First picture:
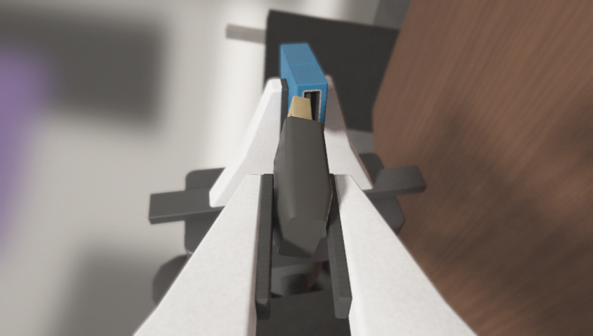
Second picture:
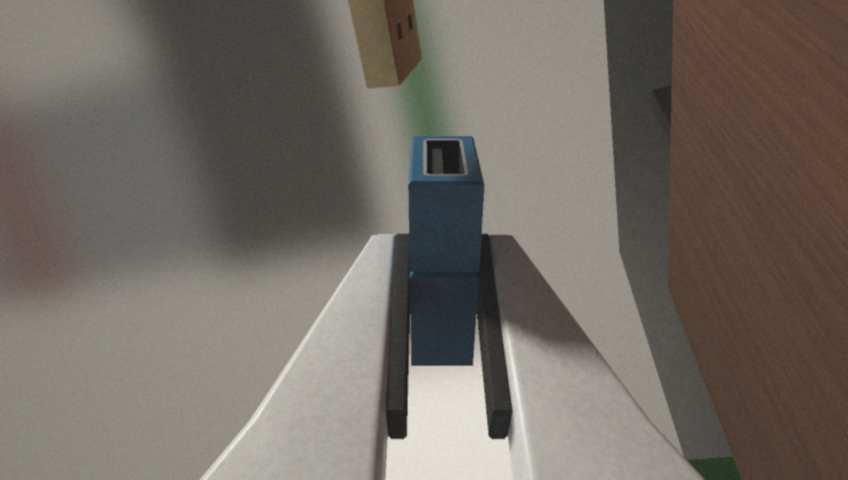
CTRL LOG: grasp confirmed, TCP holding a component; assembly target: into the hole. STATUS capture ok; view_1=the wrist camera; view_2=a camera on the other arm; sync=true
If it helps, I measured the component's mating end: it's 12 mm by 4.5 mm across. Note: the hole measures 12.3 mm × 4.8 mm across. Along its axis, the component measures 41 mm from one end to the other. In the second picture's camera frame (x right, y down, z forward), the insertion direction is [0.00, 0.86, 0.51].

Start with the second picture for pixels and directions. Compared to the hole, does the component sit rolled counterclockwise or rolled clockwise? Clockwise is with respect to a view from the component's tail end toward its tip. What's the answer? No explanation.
clockwise
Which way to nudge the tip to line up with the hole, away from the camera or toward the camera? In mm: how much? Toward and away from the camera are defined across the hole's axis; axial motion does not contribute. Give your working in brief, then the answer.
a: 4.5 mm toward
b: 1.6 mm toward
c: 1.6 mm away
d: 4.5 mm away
The second picture: tip at (396, 74), hole at (444, 156)
The first picture: tip at (296, 116), hole at (311, 109)
Let g be the gap along the axis, d the offset away from the second picture's camera, and s the offset to the right in the second picture
s ≈ -6.3 mm
In the second picture it looks 10.6 mm out along the axis: 0.93 g + 0.37 d + 0.02 s = 10.6
In the first picture it looks 0.0 mm out along the axis: 0.55 g - 0.78 d + 0.3 s = 0.0
Solving: g = 9.8 mm, d = 4.5 mm
Final answer: a
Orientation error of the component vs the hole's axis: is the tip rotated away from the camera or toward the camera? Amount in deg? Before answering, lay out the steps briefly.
If it were straight, the component would be seen about 77° from end-on
It's seen about 76° from end-on
Its tail end leans 77 - 76 = 1° toward the camera, so its tip points away from the camera
Final answer: 1 degree away
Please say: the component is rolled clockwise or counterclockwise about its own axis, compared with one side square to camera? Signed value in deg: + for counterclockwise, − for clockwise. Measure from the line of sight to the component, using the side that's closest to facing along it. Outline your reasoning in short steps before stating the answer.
Across its tip, its midline runs from (380, 75) to (412, 72)
Square to the camera, that would run from (379, 77) to (413, 71)
So it's rolled about 18° clockwise
Final answer: -18
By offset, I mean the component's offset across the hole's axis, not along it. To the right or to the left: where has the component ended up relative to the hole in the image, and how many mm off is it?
To the left, 6.3 mm
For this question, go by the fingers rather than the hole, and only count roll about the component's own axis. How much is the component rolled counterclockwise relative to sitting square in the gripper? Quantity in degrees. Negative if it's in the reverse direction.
-13
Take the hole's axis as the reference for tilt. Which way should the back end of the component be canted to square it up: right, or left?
It should be canted right.
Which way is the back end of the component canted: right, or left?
It's canted left.
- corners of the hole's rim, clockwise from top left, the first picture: (303, 91), (320, 90), (318, 126), (302, 128)
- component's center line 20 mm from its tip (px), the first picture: (298, 165)
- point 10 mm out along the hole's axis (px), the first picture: (318, 128)
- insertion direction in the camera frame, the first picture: [-0.18, -0.63, 0.76]
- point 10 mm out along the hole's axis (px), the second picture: (445, 80)
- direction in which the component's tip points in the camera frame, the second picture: [0.15, 0.84, 0.52]
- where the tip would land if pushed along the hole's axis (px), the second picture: (398, 144)
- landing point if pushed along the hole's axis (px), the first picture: (290, 98)
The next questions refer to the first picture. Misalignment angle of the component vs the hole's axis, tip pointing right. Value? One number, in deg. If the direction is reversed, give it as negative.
9
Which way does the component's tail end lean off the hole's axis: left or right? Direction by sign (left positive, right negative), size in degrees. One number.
9
